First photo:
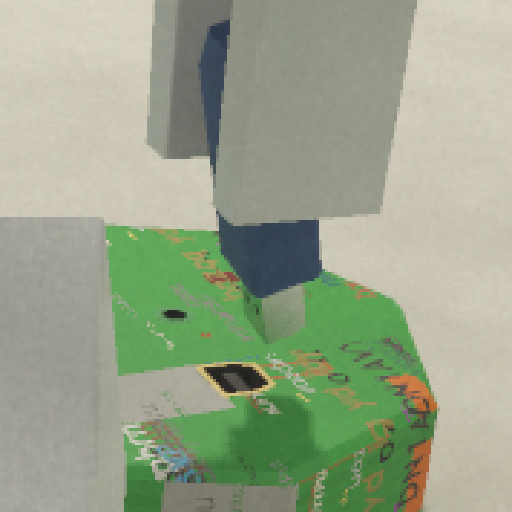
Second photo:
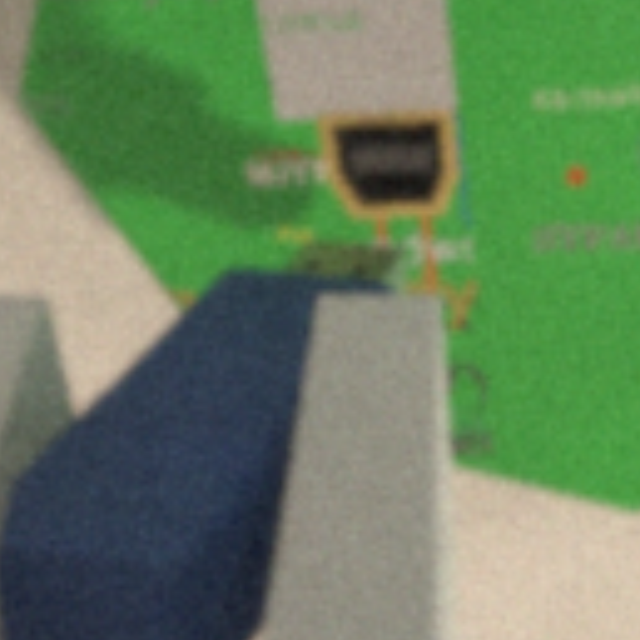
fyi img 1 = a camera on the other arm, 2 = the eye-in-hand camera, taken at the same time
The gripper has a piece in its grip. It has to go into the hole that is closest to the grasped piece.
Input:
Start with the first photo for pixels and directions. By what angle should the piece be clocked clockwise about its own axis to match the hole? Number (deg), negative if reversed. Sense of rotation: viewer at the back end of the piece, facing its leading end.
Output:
-3
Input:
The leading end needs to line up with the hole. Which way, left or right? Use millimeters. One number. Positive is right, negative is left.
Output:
-5
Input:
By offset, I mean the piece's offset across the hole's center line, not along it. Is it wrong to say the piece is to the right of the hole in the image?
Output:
No
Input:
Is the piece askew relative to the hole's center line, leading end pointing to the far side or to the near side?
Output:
Far side
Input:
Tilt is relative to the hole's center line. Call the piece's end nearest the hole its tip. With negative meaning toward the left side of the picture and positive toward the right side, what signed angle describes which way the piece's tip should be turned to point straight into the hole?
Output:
-9°
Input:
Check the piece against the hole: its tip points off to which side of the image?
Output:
Right
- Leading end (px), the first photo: [276, 323]
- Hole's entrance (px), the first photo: [237, 378]
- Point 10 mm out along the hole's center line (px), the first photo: [244, 320]
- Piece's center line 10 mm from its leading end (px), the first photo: [272, 273]
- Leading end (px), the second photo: [359, 286]
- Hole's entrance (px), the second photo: [391, 164]
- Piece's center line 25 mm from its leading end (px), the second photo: [252, 418]
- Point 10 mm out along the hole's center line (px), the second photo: [381, 238]
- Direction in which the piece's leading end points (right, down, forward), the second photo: [0.19, -0.43, 0.89]
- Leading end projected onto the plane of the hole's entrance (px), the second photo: [369, 211]
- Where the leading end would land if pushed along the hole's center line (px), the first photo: [269, 380]
